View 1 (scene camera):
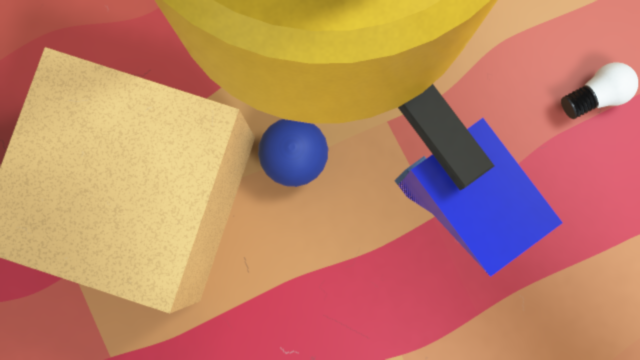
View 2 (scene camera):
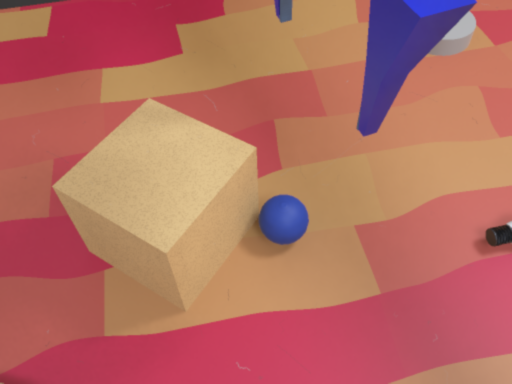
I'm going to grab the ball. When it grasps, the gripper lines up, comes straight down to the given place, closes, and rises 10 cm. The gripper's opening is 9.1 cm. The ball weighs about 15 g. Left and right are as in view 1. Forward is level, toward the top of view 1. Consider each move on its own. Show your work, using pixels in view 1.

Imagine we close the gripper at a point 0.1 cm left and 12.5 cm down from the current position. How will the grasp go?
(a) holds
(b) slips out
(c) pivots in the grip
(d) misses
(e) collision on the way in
Open fingertips: (269, 60) and (372, 201)
Their height above the table: 2.4 cm
Way in: clear.
The fingers overlap it by 0.6 cm from their tips.
They meet a corner or a slope.
That's too steep for friction to hold.
Answer: b

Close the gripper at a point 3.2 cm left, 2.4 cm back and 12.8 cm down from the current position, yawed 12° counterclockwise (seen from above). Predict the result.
Open fingertips: (195, 117) and (325, 235)
Their height above the table: 2.1 cm
Way in: a finger hits the box at (176, 89).
Answer: A finger hits the box on the way in.
